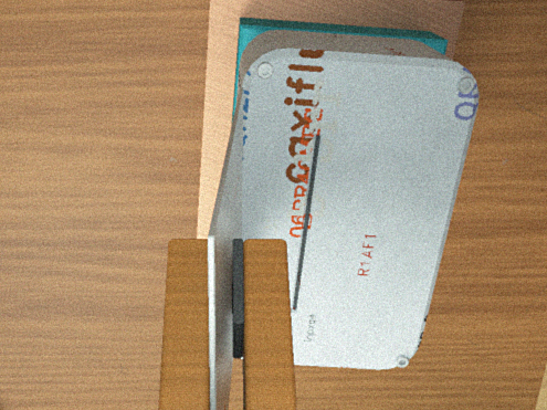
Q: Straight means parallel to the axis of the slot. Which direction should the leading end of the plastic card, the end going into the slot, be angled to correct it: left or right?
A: left
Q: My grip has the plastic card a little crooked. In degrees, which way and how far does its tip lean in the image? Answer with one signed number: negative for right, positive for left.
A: -4°
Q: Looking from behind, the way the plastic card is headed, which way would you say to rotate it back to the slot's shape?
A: Clockwise.
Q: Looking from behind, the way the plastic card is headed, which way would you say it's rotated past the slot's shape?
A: Counterclockwise.
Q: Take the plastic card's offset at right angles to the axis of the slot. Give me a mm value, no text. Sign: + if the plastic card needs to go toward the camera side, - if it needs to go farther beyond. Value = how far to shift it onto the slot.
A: -16.4
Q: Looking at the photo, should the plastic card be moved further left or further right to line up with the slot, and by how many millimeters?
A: Further right, 15.8 mm
